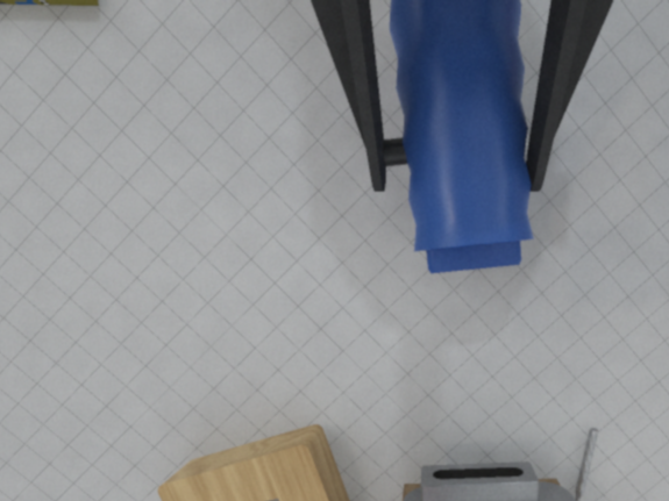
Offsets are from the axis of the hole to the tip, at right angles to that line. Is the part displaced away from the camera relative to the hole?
No

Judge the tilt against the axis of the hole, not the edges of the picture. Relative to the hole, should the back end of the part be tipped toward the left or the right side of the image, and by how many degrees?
Toward the right side, 4 degrees

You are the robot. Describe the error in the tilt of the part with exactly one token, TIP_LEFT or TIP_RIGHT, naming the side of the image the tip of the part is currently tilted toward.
TIP_RIGHT
